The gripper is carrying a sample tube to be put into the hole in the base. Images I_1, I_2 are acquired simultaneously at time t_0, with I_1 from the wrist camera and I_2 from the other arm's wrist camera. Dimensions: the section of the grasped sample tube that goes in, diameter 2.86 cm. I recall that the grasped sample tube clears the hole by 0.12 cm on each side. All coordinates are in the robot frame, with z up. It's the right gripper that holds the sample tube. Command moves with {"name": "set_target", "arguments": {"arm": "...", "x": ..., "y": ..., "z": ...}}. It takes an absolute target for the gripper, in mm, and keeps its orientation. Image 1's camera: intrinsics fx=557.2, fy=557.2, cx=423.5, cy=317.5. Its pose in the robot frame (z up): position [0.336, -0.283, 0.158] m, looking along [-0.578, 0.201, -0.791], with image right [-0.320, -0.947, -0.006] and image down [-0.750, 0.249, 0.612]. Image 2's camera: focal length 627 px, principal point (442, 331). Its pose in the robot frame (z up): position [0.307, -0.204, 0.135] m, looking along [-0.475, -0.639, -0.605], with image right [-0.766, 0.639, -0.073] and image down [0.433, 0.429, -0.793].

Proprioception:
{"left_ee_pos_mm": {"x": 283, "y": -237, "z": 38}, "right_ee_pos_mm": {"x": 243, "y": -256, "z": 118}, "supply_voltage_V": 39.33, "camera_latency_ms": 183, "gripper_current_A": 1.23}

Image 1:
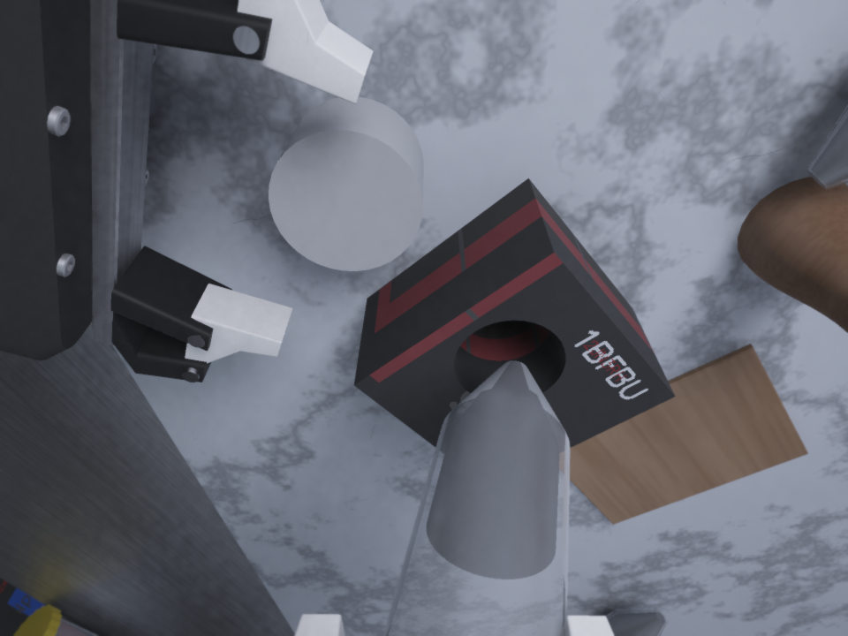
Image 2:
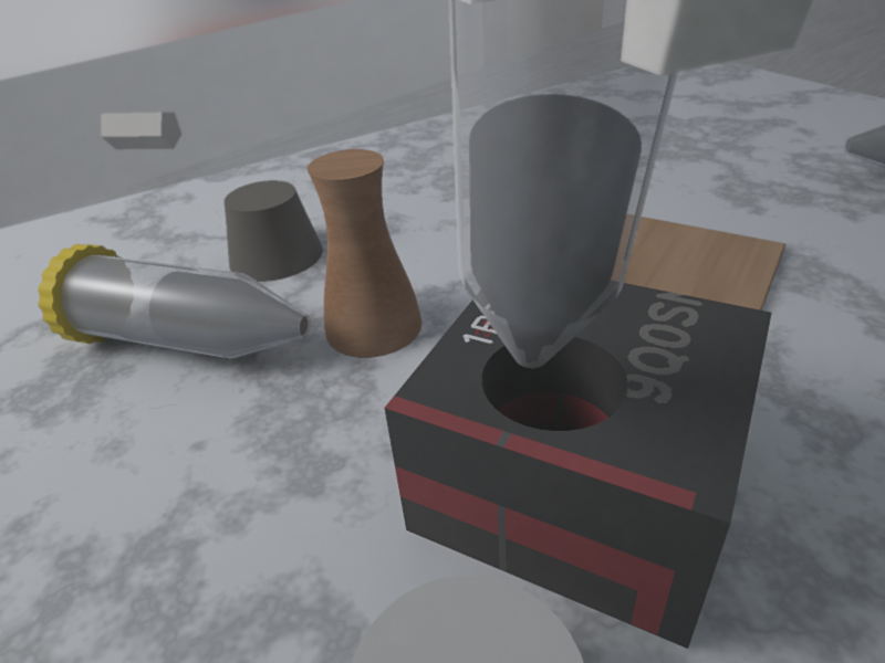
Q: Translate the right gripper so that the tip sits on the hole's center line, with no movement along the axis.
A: {"name": "set_target", "arguments": {"arm": "right", "x": 238, "y": -254, "z": 118}}
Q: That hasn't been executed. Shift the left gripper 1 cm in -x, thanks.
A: {"name": "set_target", "arguments": {"arm": "left", "x": 273, "y": -237, "z": 38}}
